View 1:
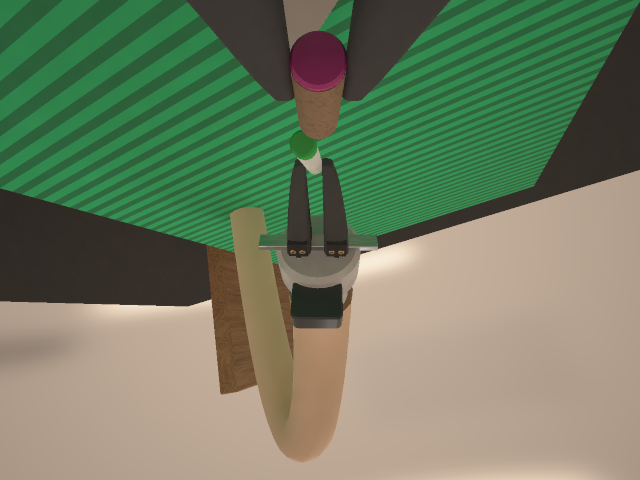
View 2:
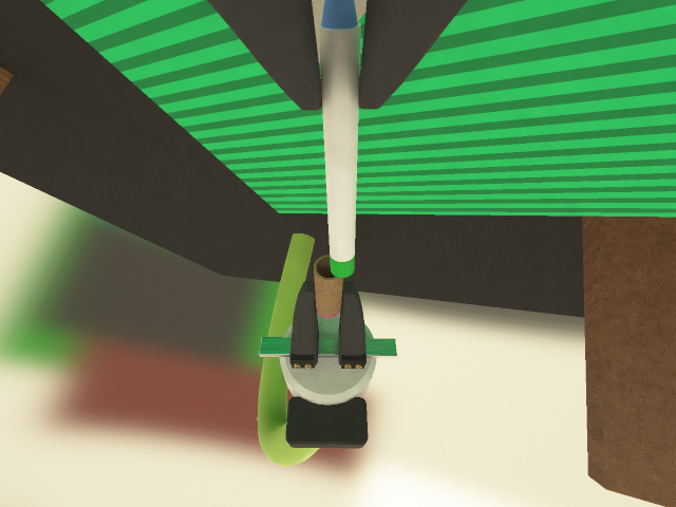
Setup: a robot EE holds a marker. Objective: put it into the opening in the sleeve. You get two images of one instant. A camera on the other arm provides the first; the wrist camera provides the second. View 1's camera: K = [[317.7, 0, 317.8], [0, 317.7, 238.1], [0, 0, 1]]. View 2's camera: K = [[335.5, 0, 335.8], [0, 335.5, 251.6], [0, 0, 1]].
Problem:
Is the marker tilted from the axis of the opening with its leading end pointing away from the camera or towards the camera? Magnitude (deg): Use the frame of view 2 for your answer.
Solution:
7 deg towards
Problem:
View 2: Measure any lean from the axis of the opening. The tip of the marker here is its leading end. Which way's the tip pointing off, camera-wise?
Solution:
Toward the camera.
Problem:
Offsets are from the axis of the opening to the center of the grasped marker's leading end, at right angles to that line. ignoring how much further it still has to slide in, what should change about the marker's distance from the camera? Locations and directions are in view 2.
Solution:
make it farther
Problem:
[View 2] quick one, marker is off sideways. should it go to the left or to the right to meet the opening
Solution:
to the left
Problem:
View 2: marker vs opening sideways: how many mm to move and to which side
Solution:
6.8 mm, left
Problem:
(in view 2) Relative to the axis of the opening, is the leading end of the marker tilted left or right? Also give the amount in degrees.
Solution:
3 deg right
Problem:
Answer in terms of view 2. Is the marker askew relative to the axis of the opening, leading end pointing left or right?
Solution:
right
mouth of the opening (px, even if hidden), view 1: x=318, y=119
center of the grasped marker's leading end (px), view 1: x=302, y=143
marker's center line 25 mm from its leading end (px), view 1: x=307, y=151
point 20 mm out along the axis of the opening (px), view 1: x=318, y=135
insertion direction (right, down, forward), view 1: [0.00, 0.00, -1.00]
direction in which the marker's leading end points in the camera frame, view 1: [-0.04, 0.13, -0.99]
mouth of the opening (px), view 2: x=328, y=267
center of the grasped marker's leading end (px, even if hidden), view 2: x=342, y=270
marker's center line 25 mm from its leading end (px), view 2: x=341, y=231
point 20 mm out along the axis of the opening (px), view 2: x=329, y=243
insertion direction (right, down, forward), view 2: [-0.02, 0.60, 0.80]
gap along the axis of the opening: 8.0 mm
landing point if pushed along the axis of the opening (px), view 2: x=341, y=278
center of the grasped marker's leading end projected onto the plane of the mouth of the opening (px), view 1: x=301, y=137
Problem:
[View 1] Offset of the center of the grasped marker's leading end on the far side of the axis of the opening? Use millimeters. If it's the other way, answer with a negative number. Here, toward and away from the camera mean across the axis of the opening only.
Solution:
-6.4
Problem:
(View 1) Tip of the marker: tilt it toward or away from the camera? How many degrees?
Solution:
Away, 7°
